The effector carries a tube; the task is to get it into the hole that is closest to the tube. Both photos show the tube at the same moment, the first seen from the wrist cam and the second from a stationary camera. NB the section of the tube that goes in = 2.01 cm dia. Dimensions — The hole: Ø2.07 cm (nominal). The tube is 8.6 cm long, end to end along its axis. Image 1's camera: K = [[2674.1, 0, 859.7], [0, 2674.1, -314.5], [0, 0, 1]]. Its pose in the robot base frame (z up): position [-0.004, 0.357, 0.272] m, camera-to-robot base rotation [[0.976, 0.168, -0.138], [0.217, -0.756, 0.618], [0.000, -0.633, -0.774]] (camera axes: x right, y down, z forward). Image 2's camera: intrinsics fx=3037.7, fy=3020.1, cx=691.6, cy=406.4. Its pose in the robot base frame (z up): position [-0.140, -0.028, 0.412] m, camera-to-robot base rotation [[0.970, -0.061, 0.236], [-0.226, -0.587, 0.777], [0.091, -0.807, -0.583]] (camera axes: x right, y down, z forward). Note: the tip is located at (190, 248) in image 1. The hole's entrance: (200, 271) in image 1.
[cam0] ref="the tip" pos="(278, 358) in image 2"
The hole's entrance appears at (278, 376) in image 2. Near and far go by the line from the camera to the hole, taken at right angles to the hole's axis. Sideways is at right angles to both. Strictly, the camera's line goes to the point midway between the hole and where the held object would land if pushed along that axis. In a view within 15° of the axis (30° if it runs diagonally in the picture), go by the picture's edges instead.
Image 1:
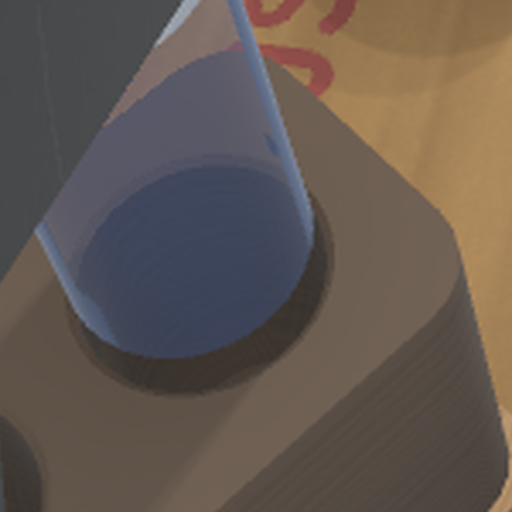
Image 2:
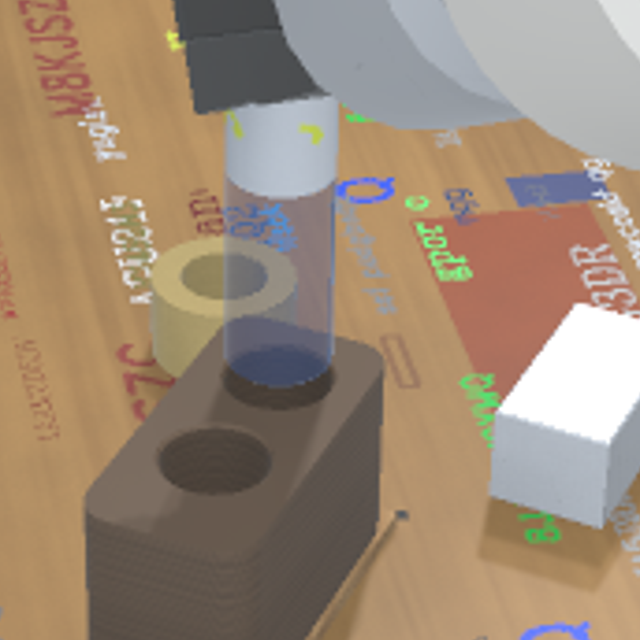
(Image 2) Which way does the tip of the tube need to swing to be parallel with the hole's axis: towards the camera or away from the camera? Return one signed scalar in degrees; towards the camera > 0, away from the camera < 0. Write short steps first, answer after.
If it were straight, the tube would be seen about 55° from end-on
It's seen about 55° from end-on
Its top leans 55 - 55 = 0°
=> 0
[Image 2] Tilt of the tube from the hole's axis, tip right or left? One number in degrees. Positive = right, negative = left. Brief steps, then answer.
Tip at (278, 358)
50 mm back along its center line: (281, 134)
If it were straight, that would be at (281, 134)
The difference has a component of 0.0 px right
At about 5.58 px/mm, that's 0.0 / 5.58 = 0.0 mm
Its top leans asin(0.0 / 50) = 0° that way
=> 0
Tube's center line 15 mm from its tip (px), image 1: (152, 156)
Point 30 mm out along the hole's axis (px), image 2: (280, 245)
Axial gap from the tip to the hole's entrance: 4.1 mm
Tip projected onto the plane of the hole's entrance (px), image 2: (278, 376)
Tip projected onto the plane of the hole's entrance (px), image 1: (200, 271)
